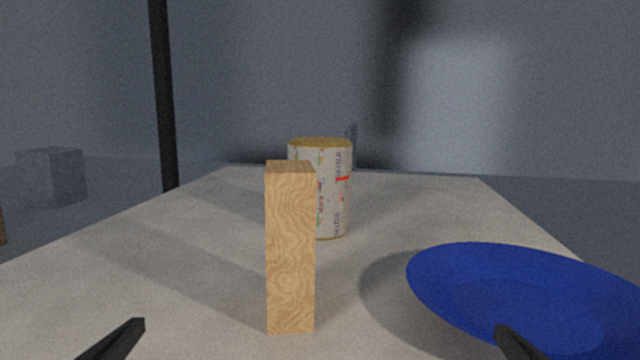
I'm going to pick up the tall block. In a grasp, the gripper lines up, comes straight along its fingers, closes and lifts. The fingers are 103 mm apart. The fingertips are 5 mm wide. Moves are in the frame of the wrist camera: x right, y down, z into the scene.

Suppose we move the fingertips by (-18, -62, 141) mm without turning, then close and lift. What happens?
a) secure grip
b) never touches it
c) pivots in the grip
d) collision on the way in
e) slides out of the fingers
b

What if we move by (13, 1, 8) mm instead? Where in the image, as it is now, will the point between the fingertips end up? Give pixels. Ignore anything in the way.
(359, 321)

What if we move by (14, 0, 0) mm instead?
(365, 327)
